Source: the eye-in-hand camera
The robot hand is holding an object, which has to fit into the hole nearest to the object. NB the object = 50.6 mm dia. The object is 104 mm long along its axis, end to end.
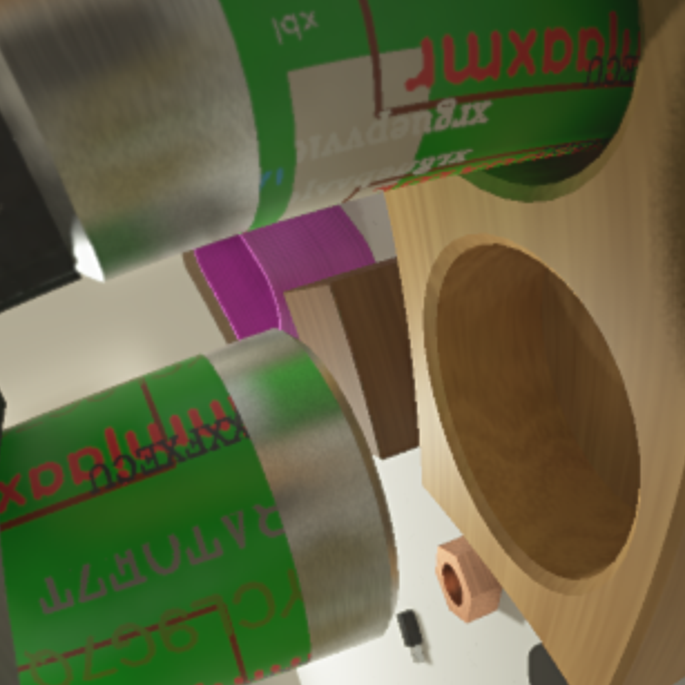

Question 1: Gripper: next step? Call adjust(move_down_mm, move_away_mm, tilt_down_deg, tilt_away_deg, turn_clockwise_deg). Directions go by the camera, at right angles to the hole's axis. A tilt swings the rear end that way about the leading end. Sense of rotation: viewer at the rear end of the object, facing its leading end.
adjust(1.0, -1.3, 0, 0, 0)
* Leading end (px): [334, 480]
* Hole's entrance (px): [515, 418]
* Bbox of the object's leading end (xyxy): [278, 337, 398, 620]
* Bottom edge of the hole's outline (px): [562, 583]
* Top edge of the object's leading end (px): [281, 344]
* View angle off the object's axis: 76°
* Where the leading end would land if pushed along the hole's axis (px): [509, 414]
